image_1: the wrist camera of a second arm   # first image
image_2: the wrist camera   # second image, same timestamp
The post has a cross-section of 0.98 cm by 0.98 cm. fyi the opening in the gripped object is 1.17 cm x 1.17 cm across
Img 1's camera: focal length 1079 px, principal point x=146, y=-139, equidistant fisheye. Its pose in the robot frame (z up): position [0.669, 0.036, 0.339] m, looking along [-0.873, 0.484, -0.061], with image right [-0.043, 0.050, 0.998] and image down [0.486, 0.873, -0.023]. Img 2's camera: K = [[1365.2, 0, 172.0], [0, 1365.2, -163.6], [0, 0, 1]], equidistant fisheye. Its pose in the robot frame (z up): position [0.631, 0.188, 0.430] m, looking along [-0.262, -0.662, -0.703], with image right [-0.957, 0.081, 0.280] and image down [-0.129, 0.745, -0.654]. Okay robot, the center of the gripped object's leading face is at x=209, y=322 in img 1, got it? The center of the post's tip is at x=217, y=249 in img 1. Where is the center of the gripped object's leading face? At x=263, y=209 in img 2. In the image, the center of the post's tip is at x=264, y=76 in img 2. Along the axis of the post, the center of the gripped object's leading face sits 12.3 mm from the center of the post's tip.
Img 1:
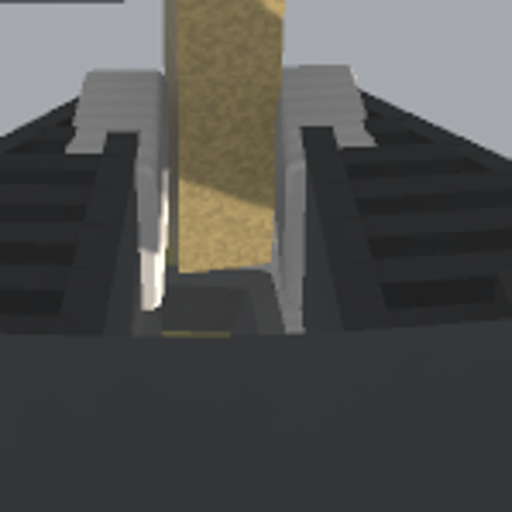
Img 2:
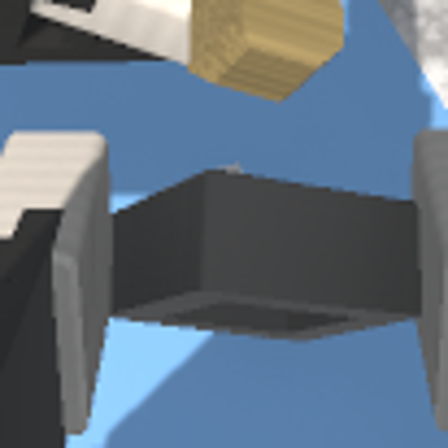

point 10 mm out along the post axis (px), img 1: x=215, y=310
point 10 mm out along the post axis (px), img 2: x=264, y=180
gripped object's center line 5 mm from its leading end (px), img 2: x=260, y=269
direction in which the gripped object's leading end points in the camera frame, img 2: [0.07, -0.88, 0.48]
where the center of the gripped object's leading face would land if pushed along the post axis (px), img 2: x=264, y=80
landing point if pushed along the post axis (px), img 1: x=210, y=248
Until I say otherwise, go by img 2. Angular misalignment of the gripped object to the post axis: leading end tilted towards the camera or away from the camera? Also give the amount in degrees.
towards, 14°
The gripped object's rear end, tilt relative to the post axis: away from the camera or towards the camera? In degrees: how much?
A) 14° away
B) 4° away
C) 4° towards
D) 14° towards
A
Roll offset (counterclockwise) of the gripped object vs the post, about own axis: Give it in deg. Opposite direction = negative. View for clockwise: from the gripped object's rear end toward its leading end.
1
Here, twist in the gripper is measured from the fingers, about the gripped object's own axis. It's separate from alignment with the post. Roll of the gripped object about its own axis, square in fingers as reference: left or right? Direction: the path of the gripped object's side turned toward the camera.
right
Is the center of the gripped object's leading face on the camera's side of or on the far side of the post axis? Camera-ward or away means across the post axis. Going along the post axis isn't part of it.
far side
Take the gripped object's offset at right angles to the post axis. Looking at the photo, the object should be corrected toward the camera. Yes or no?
Yes
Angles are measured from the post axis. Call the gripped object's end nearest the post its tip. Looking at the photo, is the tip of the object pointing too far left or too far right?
It's pointing too far right.
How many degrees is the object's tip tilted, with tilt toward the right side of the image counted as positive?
2°
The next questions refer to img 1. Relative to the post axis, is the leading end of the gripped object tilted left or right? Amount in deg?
right, 14°
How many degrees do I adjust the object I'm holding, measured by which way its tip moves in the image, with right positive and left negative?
-14°
